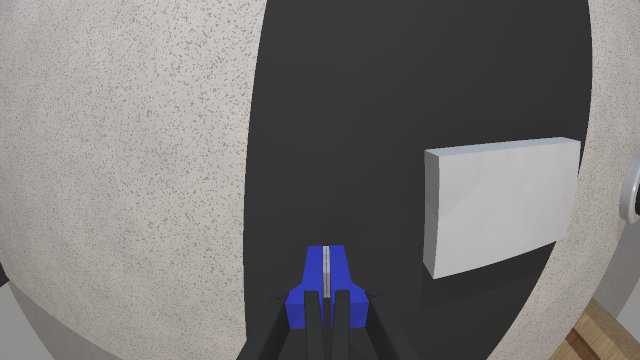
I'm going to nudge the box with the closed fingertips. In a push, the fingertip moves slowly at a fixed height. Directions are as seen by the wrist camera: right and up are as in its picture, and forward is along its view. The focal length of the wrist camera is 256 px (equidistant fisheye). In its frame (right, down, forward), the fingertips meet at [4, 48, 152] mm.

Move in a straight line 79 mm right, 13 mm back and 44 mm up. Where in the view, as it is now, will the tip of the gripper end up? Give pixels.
[457, 187]

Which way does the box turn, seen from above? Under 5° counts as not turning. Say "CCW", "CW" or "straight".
CW

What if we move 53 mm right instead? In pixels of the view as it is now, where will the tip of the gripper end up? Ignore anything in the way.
[409, 255]
